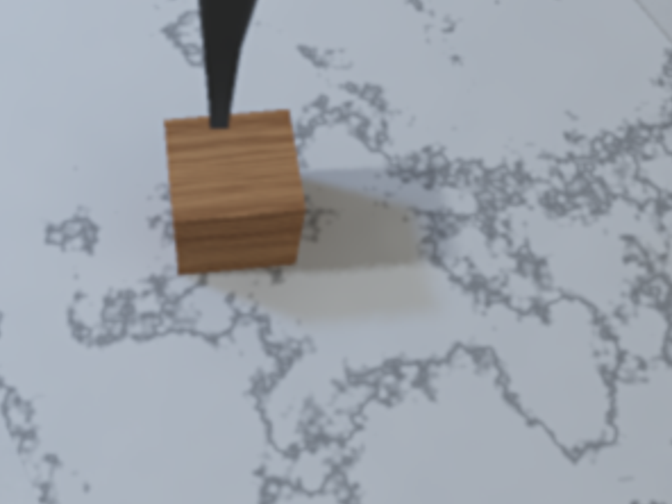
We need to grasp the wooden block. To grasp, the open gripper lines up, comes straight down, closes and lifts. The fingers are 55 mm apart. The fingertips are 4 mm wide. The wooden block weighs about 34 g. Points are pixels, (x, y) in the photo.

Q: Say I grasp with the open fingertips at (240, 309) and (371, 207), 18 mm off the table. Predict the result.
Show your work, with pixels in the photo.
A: Way in: clear.
Between the pads: nothing. They close 4 mm to the side of it.
Answer: The fingers miss it, and close on air.
